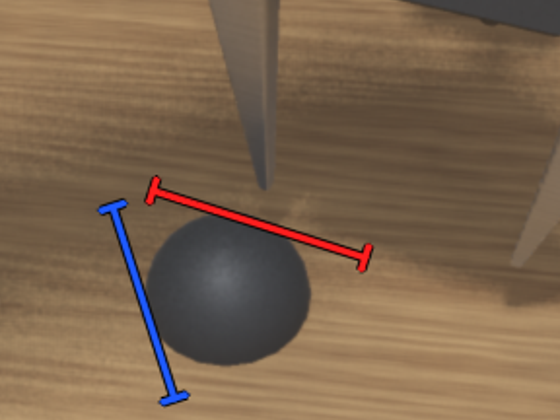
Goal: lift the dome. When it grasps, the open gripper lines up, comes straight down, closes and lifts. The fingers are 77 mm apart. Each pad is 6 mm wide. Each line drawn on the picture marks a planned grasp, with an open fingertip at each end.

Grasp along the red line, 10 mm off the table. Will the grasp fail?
Yes.
